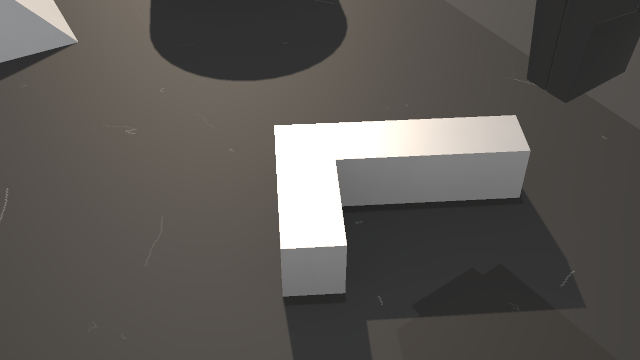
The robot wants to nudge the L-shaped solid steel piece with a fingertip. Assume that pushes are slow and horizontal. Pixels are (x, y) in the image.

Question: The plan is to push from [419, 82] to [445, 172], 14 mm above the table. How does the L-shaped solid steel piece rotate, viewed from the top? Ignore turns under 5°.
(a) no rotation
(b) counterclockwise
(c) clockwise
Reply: c
